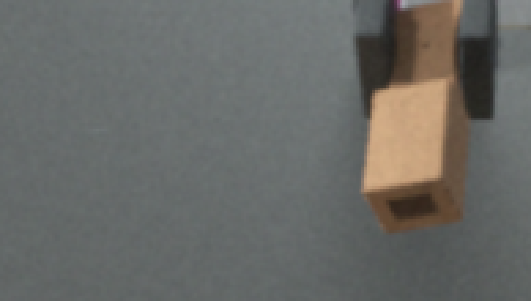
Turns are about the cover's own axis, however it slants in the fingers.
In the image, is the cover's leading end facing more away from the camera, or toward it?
Toward
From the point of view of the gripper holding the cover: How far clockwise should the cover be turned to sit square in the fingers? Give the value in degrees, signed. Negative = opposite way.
-15.6
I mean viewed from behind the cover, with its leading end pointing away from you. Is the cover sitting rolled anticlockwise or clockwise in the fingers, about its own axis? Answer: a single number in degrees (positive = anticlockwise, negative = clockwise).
-15.6
